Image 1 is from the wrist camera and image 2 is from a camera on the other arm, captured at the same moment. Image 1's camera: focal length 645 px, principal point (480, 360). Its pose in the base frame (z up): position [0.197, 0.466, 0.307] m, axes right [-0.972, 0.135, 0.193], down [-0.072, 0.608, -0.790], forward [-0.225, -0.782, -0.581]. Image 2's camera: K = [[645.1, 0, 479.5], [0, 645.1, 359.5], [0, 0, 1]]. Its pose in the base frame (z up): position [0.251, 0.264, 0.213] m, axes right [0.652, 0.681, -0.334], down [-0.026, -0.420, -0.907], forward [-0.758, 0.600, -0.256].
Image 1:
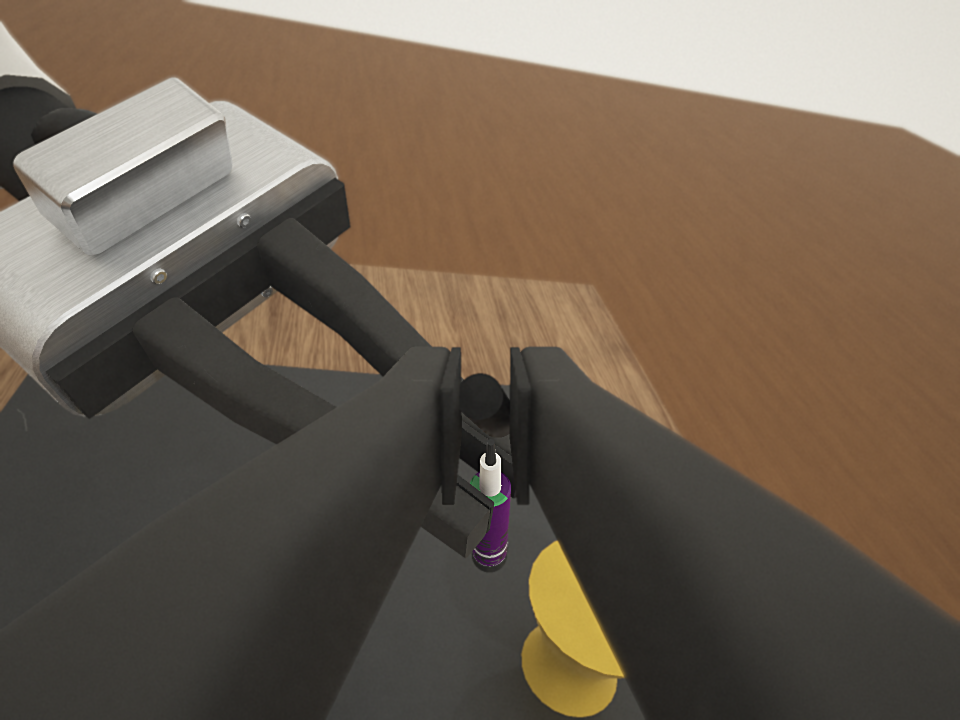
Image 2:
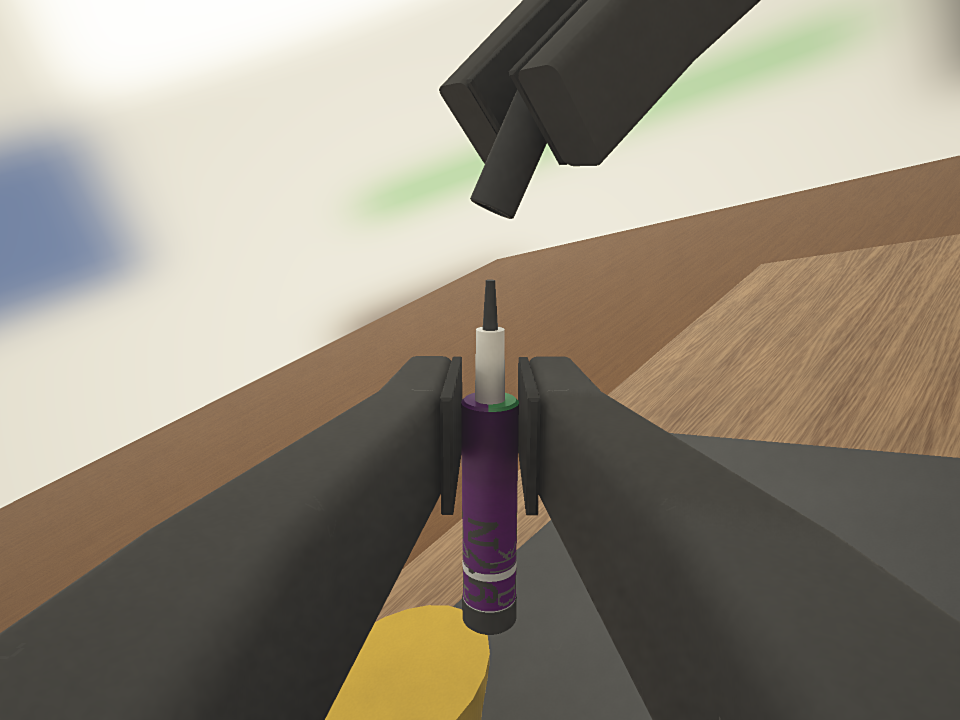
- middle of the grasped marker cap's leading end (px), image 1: (498, 418)
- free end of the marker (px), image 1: (490, 442)
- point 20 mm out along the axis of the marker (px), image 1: (491, 398)
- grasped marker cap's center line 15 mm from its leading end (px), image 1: (489, 408)
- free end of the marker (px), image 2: (490, 280)
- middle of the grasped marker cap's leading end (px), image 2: (491, 209)
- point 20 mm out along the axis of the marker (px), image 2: (490, 175)
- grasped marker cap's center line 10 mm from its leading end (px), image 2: (512, 161)
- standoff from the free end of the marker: 14 mm
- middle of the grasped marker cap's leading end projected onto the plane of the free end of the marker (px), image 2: (491, 278)
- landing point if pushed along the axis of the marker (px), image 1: (497, 447)
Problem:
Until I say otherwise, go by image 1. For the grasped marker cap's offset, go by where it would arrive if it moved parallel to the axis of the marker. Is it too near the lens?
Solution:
Yes
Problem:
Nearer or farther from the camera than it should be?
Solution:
nearer
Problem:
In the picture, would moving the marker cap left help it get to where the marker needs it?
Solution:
Yes
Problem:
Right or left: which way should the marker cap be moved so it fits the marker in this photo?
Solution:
left
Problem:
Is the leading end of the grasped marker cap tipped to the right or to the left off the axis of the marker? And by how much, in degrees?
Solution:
right, 7.7°
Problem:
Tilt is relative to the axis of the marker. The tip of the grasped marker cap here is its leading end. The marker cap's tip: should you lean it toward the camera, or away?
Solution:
toward
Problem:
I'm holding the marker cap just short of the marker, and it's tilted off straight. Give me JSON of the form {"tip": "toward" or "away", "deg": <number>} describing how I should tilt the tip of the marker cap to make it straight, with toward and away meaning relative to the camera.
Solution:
{"tip": "toward", "deg": 24.2}
